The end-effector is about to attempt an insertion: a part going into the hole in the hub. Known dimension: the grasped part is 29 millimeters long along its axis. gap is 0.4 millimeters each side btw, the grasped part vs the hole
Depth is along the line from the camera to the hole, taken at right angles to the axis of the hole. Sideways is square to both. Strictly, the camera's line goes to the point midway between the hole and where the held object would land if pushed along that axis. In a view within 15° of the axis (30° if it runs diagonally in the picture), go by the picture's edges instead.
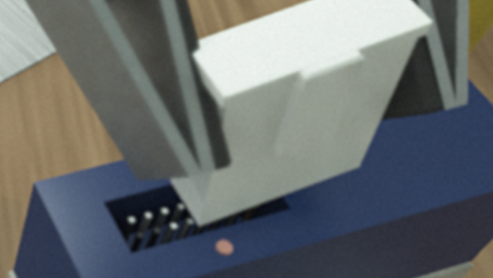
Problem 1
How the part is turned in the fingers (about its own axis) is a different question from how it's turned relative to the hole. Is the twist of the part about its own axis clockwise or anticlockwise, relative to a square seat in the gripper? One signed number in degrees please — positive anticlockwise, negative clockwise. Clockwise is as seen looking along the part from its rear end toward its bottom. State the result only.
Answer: 0
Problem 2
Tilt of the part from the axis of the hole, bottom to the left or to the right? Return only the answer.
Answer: Right
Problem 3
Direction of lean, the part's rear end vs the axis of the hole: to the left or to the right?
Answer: Left
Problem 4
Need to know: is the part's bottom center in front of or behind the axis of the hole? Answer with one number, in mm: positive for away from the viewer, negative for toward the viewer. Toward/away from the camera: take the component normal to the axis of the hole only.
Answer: 6.8
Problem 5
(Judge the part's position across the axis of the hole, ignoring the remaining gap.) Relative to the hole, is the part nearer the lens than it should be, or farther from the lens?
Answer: Farther
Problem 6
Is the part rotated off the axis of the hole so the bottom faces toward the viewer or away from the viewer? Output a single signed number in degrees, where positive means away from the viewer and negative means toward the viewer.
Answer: 7
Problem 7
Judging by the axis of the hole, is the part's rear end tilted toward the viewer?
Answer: Yes
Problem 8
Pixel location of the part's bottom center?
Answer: (263, 175)
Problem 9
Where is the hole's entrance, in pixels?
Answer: (197, 205)
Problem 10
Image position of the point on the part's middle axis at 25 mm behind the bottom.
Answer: (300, 56)
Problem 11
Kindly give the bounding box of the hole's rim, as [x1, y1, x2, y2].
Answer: [103, 161, 291, 253]
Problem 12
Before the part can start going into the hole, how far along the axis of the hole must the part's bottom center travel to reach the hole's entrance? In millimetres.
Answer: 3.6 mm
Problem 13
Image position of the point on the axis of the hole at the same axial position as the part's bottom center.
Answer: (204, 190)
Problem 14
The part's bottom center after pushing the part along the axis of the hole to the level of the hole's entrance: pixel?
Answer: (254, 190)
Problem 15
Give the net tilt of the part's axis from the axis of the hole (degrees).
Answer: 10 degrees
